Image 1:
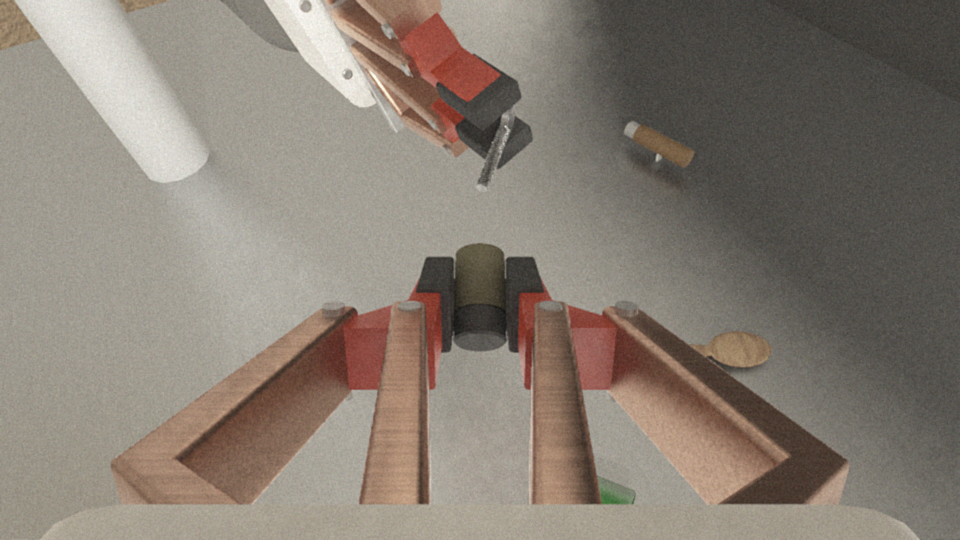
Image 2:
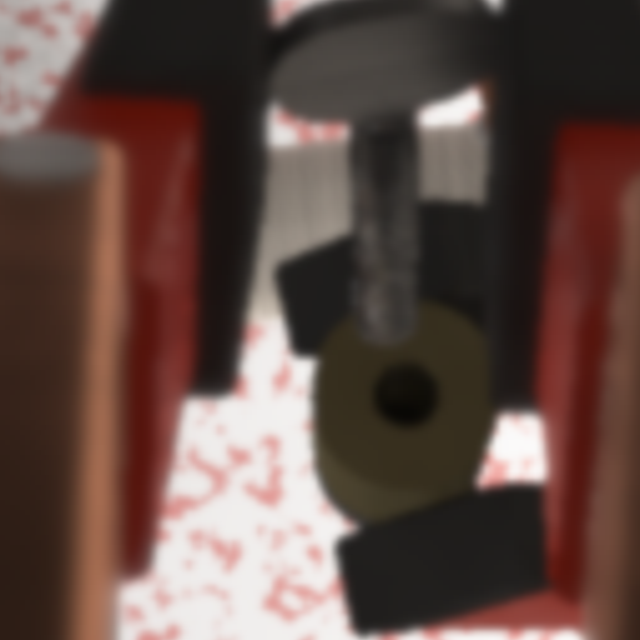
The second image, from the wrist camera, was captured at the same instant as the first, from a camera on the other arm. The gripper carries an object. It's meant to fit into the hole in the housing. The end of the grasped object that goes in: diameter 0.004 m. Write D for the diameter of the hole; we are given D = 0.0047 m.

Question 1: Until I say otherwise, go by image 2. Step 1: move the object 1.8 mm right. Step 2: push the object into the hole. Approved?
Not yet. Tilt the object's tail end 18° down in the image, pivoting on its tip. Then make that move, and push it straight in.
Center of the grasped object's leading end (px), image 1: x=481, y=188
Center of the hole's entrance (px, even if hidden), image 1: x=480, y=256
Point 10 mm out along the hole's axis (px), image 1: x=480, y=225
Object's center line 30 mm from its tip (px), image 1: x=509, y=115
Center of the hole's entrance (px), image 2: x=406, y=394
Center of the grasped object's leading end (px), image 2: x=386, y=318
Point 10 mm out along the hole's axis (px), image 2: x=410, y=366
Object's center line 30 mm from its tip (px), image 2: x=382, y=26
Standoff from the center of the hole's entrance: 24.7 mm
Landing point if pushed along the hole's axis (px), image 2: x=379, y=393
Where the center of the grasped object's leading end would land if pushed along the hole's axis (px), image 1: x=481, y=259
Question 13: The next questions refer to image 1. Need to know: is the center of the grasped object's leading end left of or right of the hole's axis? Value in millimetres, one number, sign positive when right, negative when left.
0.4
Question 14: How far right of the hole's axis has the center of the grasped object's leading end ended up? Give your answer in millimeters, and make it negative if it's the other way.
0.4
